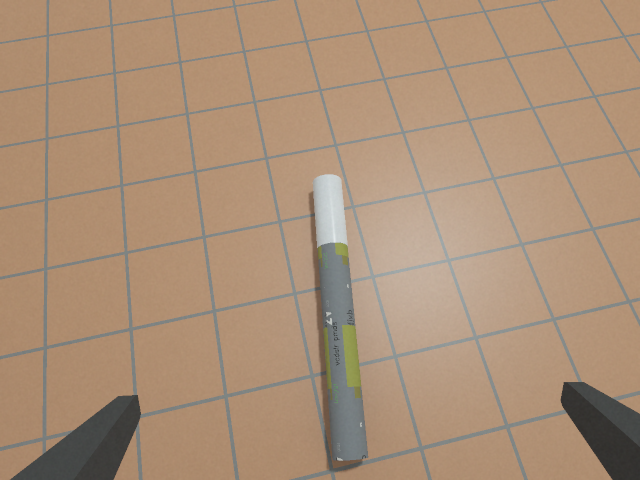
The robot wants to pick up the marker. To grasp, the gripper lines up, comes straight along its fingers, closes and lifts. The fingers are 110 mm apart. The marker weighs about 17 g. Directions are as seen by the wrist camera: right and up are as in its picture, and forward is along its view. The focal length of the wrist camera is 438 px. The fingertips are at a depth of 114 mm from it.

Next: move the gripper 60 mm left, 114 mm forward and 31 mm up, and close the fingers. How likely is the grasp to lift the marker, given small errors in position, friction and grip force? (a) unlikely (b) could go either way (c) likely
a

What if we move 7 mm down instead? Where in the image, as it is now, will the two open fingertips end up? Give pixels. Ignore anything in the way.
[139, 432] and [562, 419]

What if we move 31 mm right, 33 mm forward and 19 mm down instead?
[272, 426] and [600, 415]
